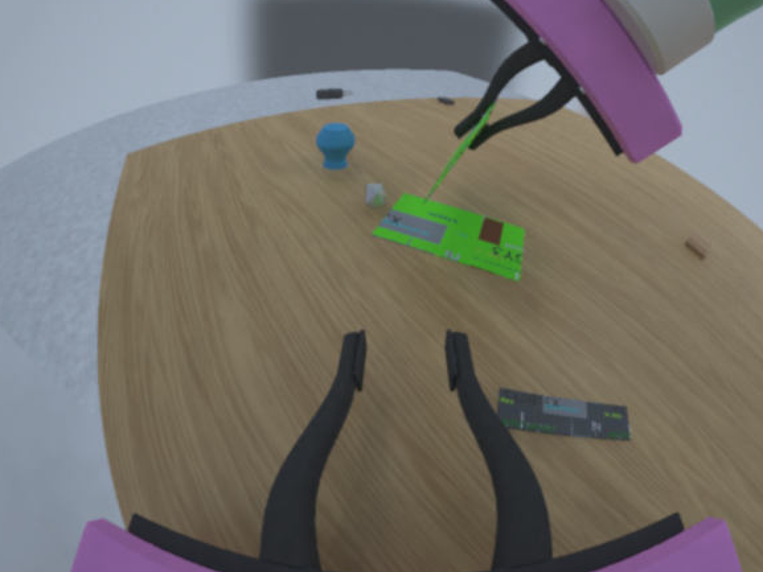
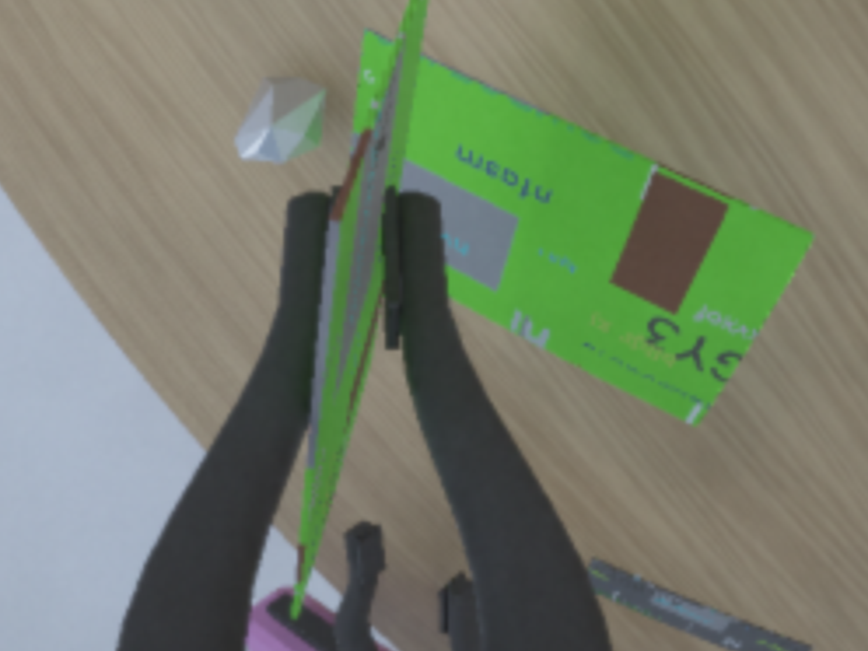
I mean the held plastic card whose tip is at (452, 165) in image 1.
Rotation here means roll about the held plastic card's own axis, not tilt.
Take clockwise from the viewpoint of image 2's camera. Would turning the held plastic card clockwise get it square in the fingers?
no
